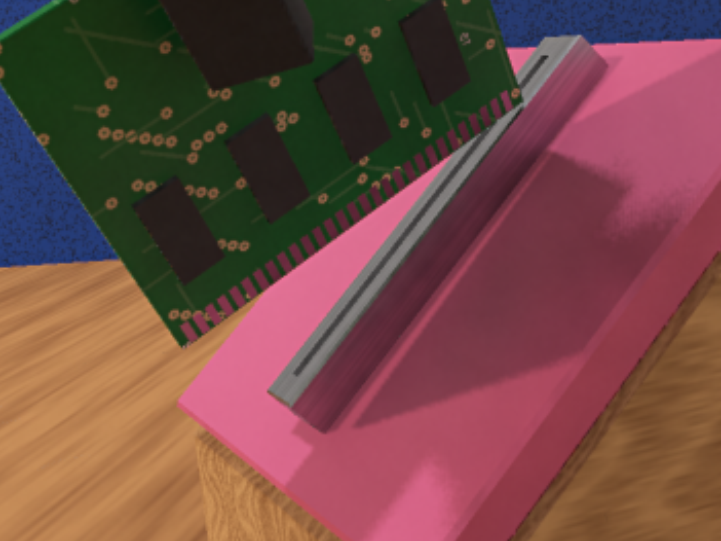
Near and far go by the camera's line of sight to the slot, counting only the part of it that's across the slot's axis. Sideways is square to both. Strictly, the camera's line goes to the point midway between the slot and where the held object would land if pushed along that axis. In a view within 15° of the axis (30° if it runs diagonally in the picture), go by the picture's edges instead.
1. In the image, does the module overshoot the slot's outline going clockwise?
Yes.
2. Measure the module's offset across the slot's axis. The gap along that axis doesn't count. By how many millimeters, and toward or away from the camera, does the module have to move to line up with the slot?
6 mm away from the camera.
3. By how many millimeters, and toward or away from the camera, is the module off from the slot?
6 mm toward the camera.
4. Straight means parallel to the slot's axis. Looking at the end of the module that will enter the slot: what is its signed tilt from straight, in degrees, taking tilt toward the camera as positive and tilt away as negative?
-24°
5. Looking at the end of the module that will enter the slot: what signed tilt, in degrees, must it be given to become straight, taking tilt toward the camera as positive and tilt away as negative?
24°
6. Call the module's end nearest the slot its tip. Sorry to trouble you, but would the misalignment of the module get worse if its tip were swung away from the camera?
Yes
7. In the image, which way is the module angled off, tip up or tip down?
Tip down
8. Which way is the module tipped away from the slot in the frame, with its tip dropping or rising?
dropping
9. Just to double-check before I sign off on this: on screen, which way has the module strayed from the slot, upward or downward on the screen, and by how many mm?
Downward, 7 mm
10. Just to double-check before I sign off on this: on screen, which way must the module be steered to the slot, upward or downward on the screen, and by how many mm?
Upward, 7 mm
